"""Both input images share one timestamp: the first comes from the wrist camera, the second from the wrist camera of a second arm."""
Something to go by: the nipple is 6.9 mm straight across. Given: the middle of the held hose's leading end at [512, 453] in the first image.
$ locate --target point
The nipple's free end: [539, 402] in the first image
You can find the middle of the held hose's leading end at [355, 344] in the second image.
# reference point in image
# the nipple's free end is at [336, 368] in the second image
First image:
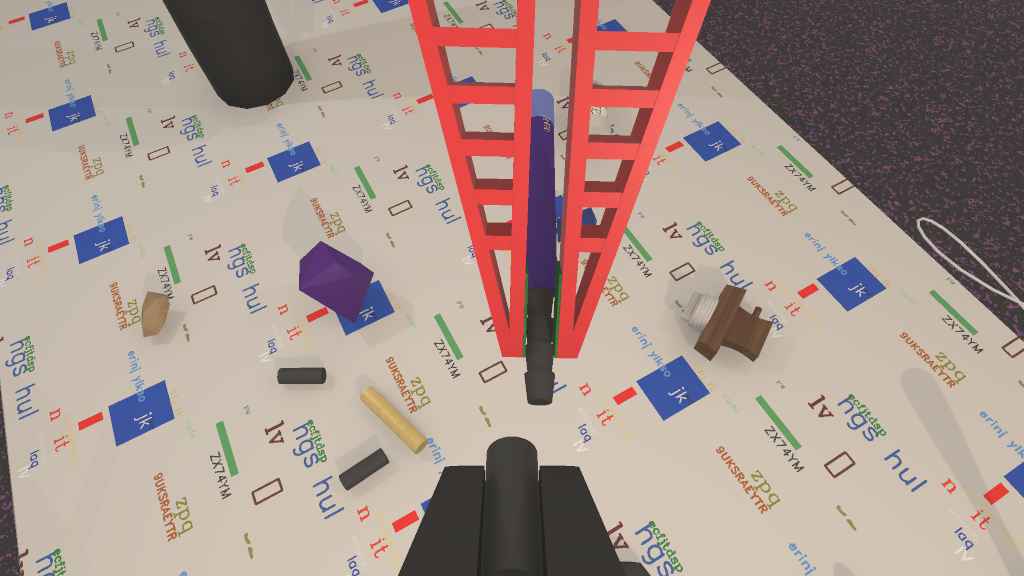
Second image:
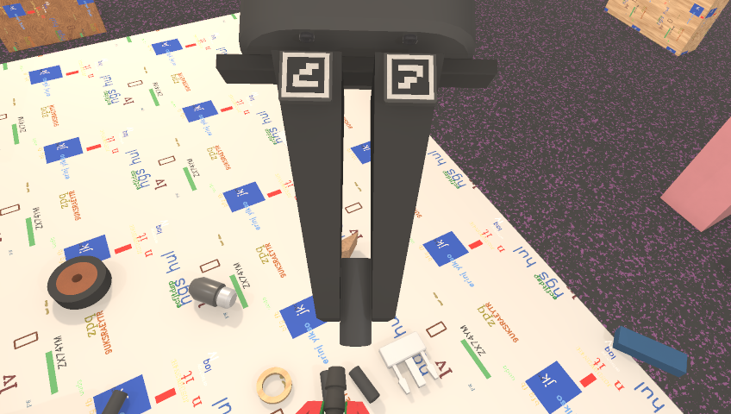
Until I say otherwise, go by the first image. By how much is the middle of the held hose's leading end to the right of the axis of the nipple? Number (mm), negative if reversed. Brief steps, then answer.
Leading end at [512, 453], nipple at [539, 402]
Gap along the axis ≈ 10.1 mm
Pushed straight on, it lands at [512, 407]
Its miss has a component of 27.0 px to the left
Scale that way ≈ 4.56 px/mm
Offset = 27.0 / 4.56 = 5.9 mm
Answer: -5.9
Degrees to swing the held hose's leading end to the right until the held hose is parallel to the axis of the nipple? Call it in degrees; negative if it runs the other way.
1
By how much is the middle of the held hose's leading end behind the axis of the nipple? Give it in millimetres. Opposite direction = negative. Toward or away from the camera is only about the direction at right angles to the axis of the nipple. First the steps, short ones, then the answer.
The first image: leading end at [512, 453], nipple at [539, 402]
The second image: leading end at [355, 344], nipple at [336, 368]
Let g be the gap along the axis, d the offset away from the first image's camera, and s the offset to the right in the first image
s ≈ -5.9 mm
In the first image it looks 10.8 mm out along the axis: 0.96 g + 0.28 d + 0.01 s = 10.8
In the second image it looks 8.1 mm out along the axis: 0.94 g - 0.33 d - 0.01 s = 8.1
Solving: g = 10.1 mm, d = 4.3 mm
Answer: 4.3
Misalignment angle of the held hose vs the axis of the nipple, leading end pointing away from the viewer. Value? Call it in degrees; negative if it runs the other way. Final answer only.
31
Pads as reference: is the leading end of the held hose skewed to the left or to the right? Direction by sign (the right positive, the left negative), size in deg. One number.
0
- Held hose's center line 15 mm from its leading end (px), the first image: [512, 514]
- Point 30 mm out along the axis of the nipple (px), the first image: [540, 556]
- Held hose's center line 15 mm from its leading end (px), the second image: [355, 299]
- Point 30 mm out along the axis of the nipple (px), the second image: [340, 286]
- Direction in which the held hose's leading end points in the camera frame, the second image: [-0.01, 0.99, -0.14]
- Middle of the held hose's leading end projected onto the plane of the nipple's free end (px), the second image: [354, 373]
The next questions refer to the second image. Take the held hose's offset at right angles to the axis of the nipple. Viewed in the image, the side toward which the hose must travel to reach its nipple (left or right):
Left
